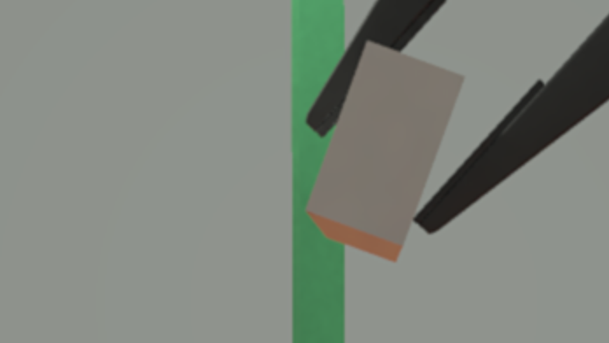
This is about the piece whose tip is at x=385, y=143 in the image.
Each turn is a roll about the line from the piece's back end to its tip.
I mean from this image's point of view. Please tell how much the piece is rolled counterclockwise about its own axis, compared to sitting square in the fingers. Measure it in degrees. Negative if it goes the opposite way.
22
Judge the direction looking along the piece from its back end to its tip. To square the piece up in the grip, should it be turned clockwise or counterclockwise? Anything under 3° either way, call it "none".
counterclockwise
